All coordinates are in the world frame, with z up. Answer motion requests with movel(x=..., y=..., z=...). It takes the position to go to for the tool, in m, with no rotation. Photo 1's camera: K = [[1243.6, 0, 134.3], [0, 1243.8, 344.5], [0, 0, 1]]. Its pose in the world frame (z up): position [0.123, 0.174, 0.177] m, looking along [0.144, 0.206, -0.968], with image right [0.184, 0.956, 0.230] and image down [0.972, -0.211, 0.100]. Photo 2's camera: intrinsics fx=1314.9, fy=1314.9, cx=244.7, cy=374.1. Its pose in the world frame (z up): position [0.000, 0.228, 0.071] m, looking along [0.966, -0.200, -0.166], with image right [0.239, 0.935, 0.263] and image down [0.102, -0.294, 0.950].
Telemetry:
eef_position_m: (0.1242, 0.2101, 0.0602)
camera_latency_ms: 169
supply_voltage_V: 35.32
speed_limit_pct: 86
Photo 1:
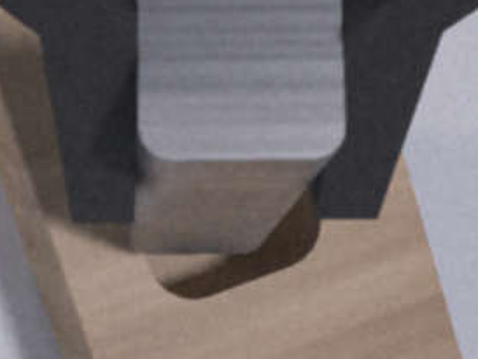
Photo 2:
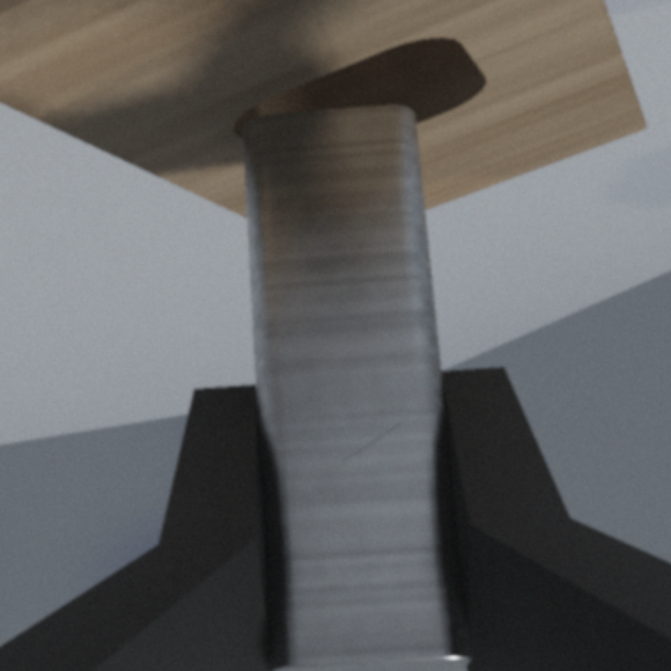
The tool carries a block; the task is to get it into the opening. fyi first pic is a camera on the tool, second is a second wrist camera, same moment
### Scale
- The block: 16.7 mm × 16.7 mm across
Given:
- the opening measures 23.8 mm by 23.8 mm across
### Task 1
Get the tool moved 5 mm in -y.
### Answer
movel(x=0.1242, y=0.2051, z=0.0602)
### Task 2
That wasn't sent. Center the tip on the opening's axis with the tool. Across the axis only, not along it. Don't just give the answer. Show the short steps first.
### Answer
Now at (0.1242, 0.2101, 0.0602)
Move by (0.0016, 0.0044, 0.0000)
x: 0.1242 + 0.0016 = 0.1258
y: 0.2101 + 0.0044 = 0.2145
z: 0.0602 + 0.0000 = 0.0602
Final answer: movel(x=0.1258, y=0.2145, z=0.0602)
